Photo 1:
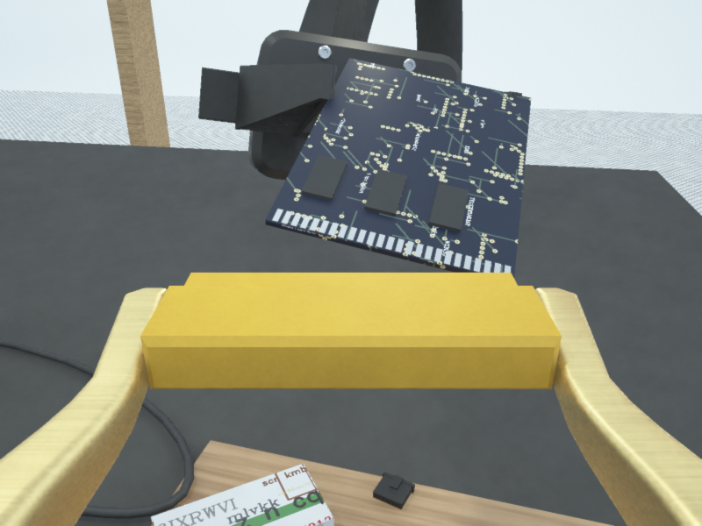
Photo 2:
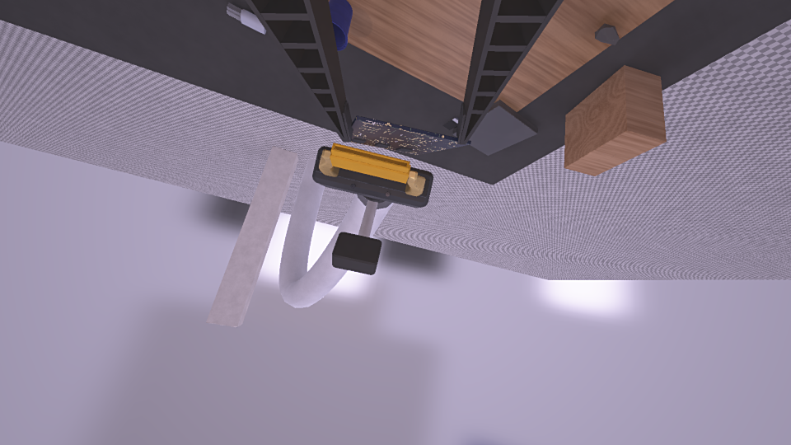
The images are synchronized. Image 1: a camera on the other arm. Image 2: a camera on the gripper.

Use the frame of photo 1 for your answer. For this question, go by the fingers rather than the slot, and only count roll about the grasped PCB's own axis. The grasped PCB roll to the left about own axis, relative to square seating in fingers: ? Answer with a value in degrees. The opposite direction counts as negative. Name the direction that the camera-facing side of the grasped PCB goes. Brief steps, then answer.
Across its leading end, its midline runs from x=267, y=223 to x=509, y=284
Square in the fingers, that would run from x=268, y=212 to x=504, y=293
So it's rolled about 7° to the left
Answer: 7
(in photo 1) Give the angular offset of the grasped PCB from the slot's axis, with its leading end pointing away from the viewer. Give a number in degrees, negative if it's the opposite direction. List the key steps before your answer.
Leading end at x=386, y=253
50 mm back along its center line: x=427, y=117
If it were straight, that would be at x=376, y=176
The difference has a component of 60.9 px toward the viewer
At about 3.67 px/mm, that's 60.9 / 3.67 = 16.6 mm
Its tail end leans asin(16.6 / 50) = 19° that way, so its leading end points away from the viewer
Answer: 19
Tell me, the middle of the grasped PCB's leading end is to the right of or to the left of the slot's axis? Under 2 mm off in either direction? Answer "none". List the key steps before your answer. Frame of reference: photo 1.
Leading end at x=386, y=253, slot at x=351, y=287
Gap along the axis ≈ 15.0 mm
Pushed straight in, it lands at x=390, y=288
Its miss has a component of 39.5 px to the right
Scale that way ≈ 5.6 px/mm
Offset = 39.5 / 5.6 = 7.1 mm
Answer: Right
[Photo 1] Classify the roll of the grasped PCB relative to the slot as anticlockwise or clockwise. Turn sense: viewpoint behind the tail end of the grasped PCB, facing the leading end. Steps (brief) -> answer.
Across its leading end, its midline runs from x=267, y=223 to x=509, y=284
Matched to the slot, that would run from x=269, y=235 to x=513, y=272
So it's rolled about 8° anticlockwise
Answer: Anticlockwise
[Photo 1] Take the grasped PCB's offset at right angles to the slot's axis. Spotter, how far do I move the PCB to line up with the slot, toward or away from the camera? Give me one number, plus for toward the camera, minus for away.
+0.8 mm
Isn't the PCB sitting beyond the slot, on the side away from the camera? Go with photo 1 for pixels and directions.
Yes
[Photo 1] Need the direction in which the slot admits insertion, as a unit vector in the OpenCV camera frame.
[0.00, 0.44, -0.90]
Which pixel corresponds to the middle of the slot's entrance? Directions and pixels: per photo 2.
x=371, y=155
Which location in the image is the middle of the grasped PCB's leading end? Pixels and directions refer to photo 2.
x=382, y=146
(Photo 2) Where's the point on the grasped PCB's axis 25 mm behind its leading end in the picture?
x=391, y=142
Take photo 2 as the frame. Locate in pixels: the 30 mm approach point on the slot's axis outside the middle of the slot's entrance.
x=372, y=131
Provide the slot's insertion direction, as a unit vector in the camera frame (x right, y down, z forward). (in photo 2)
[-0.14, 0.26, 0.96]
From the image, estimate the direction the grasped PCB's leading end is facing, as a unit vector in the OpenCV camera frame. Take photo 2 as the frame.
[-0.30, -0.16, 0.94]
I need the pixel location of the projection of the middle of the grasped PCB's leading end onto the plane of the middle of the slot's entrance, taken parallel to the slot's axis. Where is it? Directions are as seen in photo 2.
x=381, y=157
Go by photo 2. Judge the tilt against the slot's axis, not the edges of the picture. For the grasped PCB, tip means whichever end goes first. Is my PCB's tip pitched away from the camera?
Yes.
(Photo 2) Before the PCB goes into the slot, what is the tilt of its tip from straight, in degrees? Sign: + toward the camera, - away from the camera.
-23°
